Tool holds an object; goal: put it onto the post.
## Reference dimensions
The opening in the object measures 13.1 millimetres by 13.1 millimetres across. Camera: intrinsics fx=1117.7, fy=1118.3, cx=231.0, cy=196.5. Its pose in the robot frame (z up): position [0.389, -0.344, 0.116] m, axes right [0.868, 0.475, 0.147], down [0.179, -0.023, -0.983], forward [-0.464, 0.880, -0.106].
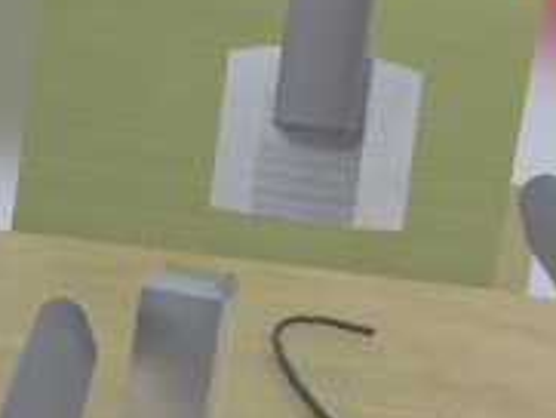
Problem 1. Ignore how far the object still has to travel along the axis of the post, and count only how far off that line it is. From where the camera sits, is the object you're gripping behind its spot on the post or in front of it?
Behind
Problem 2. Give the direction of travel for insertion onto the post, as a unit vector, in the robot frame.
[0.00, 0.00, -1.00]
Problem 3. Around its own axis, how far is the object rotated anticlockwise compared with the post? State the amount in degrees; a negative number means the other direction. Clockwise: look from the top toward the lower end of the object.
3.6
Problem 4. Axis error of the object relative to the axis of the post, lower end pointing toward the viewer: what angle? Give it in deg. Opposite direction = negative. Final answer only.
5.3
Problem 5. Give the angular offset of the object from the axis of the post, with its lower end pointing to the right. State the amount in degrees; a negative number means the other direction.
1.2
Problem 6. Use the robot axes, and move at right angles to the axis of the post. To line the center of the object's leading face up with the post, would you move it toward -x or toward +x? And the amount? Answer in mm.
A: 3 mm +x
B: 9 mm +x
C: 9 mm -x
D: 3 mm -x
C
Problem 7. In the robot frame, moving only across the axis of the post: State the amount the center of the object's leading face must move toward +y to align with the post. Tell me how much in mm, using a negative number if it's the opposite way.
-17
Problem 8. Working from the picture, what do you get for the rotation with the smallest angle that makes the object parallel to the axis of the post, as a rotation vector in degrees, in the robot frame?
[4, 3, 0]
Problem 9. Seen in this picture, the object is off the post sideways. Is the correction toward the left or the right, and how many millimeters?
Toward the left, 15 mm
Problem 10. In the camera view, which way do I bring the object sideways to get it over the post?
To the left
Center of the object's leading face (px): (304, 220)
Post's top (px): (193, 272)
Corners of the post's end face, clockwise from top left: (149, 271), (167, 261), (235, 273), (221, 284)
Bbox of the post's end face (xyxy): [149, 261, 235, 284]
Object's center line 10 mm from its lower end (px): (313, 155)
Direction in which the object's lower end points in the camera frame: [-0.13, 0.99, 0.01]
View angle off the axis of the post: 79.8°
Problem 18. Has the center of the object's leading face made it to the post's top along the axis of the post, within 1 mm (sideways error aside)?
No
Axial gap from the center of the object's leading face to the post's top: 9 mm
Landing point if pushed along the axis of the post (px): (295, 275)
